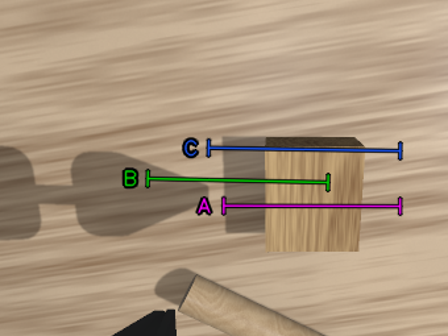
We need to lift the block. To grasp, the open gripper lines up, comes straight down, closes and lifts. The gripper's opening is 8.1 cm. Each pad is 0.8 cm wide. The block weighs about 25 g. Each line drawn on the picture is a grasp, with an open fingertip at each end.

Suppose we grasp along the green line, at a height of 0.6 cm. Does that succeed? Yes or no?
No
